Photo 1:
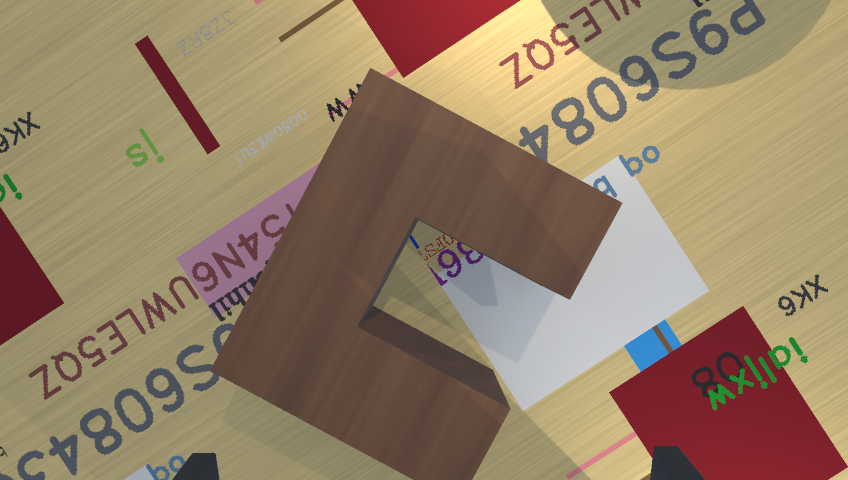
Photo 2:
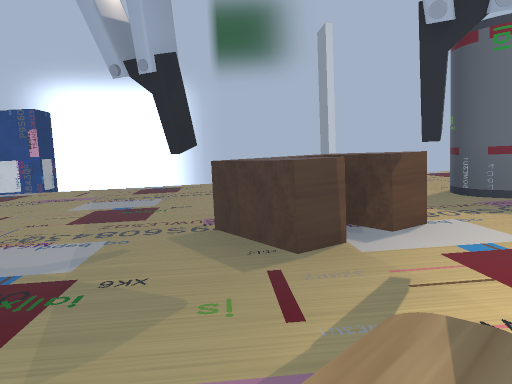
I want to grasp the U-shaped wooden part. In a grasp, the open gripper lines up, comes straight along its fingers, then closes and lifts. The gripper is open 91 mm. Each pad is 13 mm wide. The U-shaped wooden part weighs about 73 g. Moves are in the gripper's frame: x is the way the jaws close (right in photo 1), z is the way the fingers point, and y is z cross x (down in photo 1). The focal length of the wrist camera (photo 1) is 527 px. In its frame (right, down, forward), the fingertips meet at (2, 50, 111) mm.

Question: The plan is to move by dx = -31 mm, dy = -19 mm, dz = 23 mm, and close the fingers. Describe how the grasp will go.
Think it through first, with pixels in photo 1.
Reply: Open fingertips: (119, 349) and (492, 343)
Their height above the table: 21 mm
Way in: clear.
The fingers overlap it by 14 mm from their tips.
Width at the pads: 51 mm
Once gripped, the pads press on it about 20° from head-on.
Weight: about 73 g
Center of mass: (404, 273)
The pads can hold that.
Answer: It's held firmly, and lifts cleanly.
